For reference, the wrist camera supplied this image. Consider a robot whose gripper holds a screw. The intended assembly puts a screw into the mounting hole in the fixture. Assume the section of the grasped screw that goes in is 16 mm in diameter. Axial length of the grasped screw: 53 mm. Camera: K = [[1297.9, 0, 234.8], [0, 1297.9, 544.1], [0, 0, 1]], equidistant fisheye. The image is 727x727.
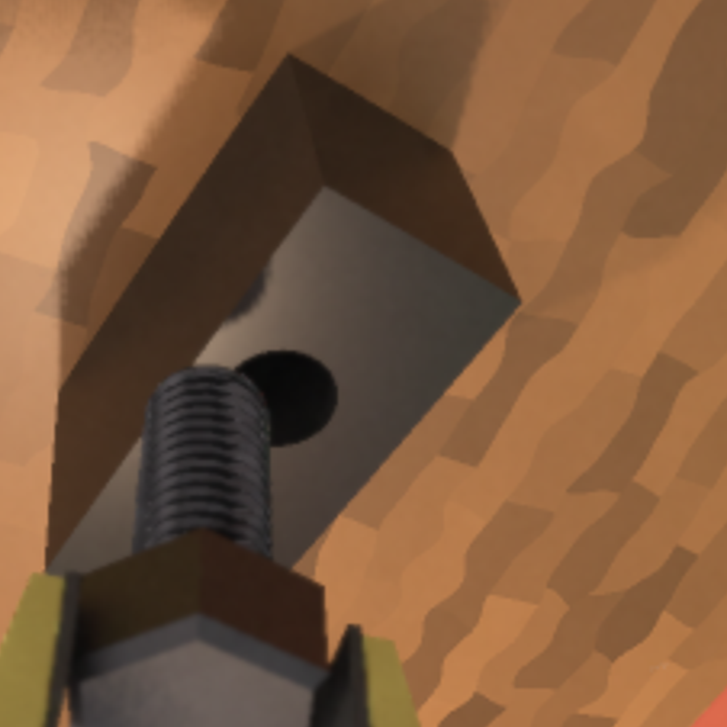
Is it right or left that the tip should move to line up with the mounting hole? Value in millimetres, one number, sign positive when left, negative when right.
-9.8
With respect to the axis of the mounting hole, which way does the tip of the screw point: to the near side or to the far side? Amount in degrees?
Far side, 1°
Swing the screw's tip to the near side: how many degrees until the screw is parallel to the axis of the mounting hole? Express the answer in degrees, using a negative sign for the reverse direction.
+1
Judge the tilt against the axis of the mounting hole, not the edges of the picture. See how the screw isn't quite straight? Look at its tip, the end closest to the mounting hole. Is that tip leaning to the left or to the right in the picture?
Right
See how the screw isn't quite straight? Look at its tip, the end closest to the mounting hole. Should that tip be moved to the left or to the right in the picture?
Left
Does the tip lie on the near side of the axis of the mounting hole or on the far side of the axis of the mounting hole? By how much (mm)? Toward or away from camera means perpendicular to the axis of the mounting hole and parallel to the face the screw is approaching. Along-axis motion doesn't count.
Near side, 11.5 mm
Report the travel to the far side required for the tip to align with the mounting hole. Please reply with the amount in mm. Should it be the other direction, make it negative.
+11.5
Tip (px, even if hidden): x=207, y=413
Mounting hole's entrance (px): x=278, y=399
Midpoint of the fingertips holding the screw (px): x=200, y=646
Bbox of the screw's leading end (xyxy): [151, 365, 264, 458]
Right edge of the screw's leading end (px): x=264, y=408
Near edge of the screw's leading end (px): x=201, y=365
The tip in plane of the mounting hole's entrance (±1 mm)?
No
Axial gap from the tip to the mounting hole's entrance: 17.1 mm
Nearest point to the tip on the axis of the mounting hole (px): x=289, y=474
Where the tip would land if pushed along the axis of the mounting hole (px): x=202, y=340
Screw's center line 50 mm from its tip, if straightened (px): x=229, y=712
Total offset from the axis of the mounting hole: 15.1 mm
